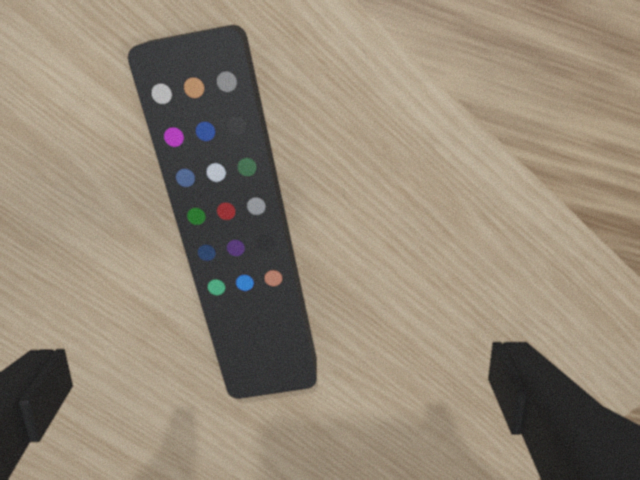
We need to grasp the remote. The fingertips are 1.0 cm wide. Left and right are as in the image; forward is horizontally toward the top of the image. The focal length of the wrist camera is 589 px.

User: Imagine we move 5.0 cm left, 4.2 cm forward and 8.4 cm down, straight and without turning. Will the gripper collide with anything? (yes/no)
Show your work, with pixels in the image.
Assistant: Path of the gripper's tip: (279, 363) to (138, 102)
Height above the table: 12.2 cm to 3.7 cm
Nothing is in the way.
Answer: no

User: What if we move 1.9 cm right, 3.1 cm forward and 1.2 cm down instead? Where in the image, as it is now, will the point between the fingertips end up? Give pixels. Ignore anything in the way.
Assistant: (365, 214)

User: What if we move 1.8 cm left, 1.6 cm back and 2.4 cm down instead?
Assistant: (221, 361)

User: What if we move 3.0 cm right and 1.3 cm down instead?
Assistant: (406, 331)

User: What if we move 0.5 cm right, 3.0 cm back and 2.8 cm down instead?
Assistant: (304, 390)

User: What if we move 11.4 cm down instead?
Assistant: (296, 193)

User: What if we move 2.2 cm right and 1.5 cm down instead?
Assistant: (371, 326)
